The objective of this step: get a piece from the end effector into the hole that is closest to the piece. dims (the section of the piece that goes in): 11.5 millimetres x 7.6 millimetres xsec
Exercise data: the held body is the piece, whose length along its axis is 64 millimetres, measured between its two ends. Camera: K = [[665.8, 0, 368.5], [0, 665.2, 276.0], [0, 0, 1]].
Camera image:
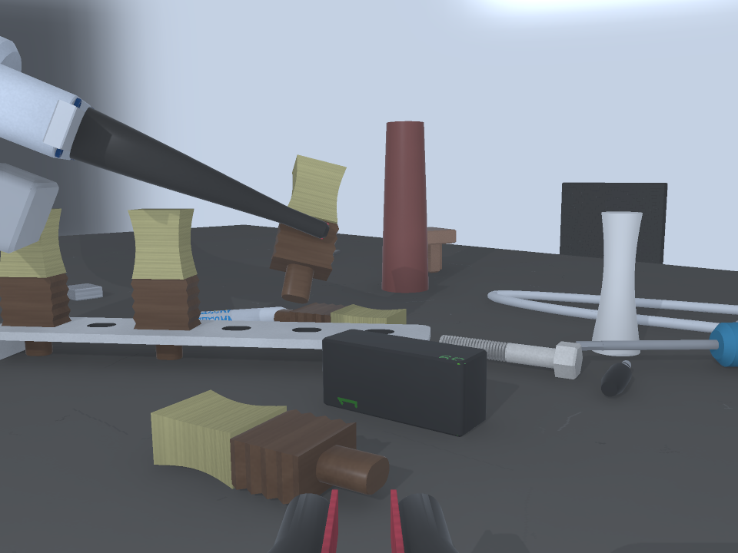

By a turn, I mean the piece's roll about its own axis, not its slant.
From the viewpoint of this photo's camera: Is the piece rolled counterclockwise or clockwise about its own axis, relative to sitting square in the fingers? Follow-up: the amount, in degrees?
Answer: Counterclockwise, 7.2°
